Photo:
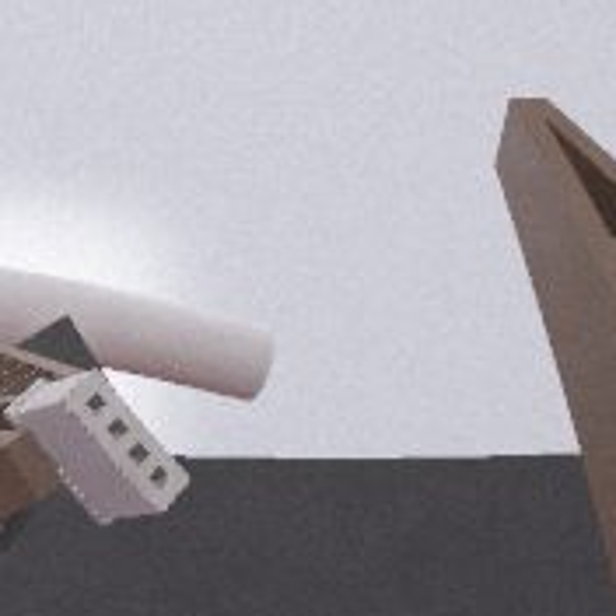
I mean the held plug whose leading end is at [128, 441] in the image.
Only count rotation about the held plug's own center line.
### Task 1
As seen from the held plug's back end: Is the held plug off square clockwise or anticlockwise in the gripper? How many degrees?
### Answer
Clockwise, 10°
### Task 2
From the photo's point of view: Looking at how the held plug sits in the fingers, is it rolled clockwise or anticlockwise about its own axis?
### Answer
Anticlockwise
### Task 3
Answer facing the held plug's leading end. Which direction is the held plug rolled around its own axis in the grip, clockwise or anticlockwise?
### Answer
Anticlockwise
